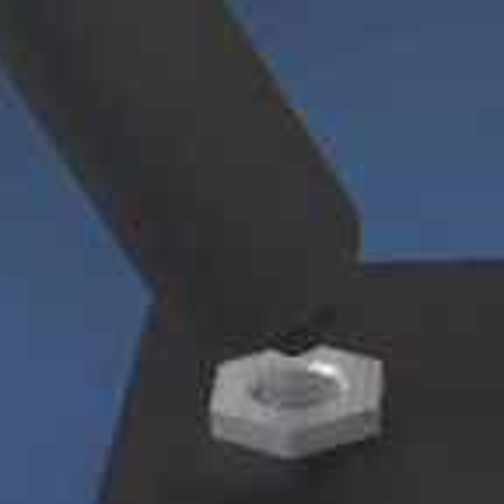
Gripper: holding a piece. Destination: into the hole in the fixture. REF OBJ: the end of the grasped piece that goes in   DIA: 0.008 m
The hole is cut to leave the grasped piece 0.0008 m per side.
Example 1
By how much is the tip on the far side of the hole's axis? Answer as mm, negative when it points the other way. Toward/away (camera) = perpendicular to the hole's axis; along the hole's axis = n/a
+1.2
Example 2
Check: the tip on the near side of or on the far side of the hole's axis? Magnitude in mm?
1.2 mm to the far side
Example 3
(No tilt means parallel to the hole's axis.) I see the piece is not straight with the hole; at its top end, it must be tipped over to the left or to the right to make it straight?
It must be tipped to the right.
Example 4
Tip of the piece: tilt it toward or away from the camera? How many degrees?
Toward, 24.4°
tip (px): [302, 327]
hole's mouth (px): [296, 385]
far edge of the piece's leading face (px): [295, 301]
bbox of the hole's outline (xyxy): [252, 364, 341, 406]
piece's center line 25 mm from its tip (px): [209, 182]
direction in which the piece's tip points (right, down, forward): [0.40, 0.61, 0.69]
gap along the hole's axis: 6.1 mm
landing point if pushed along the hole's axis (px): [306, 379]
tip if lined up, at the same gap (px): [293, 333]
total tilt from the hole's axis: 30.8°
